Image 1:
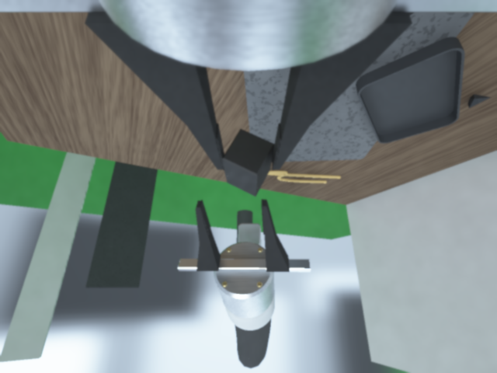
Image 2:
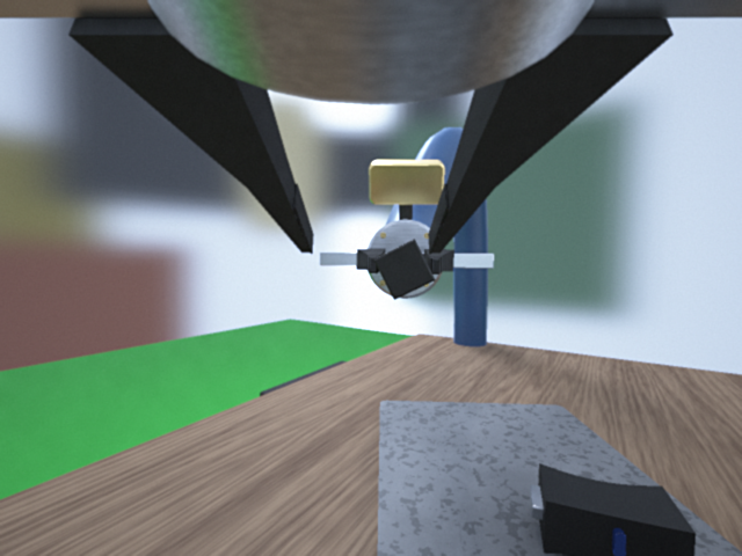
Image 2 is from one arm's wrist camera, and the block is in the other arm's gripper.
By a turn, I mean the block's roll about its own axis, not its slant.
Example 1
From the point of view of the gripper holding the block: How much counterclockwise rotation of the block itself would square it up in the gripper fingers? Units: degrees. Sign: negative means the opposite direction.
28

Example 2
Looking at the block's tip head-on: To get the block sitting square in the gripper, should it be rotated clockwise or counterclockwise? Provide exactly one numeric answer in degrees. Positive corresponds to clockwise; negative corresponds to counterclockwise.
28

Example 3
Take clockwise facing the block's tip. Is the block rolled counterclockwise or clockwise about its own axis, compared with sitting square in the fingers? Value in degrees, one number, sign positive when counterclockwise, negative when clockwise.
28

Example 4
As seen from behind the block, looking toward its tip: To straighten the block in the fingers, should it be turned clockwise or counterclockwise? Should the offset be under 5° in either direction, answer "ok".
Counterclockwise
